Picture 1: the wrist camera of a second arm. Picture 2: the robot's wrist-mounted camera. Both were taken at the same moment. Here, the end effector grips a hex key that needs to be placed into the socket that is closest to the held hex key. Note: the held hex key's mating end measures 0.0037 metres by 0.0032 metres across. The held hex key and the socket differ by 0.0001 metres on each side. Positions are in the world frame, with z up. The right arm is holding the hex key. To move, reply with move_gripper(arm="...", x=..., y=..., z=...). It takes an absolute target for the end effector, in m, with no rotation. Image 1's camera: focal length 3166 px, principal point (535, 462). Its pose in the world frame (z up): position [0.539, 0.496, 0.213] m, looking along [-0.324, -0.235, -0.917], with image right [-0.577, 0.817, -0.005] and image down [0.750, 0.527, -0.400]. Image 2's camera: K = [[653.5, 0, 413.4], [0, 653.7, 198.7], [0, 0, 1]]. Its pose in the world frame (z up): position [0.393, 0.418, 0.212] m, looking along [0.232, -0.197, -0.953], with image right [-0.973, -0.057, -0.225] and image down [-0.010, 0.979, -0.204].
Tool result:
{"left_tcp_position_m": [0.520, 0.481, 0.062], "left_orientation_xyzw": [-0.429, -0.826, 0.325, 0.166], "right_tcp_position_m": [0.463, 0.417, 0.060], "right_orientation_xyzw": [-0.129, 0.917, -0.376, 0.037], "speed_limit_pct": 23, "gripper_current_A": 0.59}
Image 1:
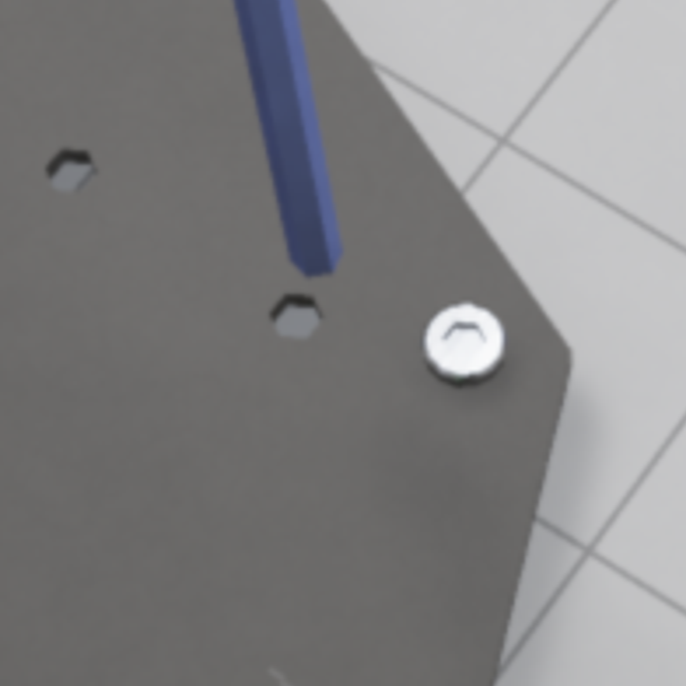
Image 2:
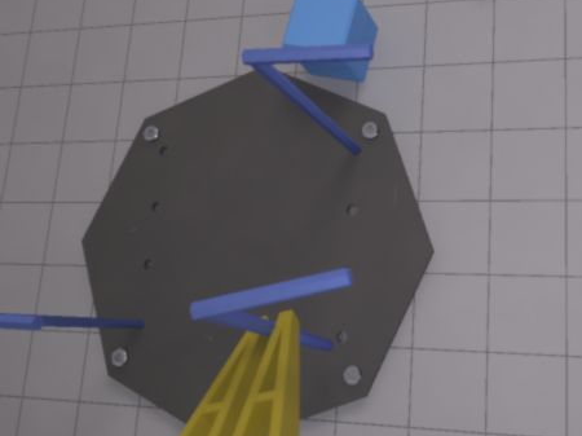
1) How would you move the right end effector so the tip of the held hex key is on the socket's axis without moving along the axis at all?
move_gripper(arm="right", x=0.463, y=0.414, z=0.060)
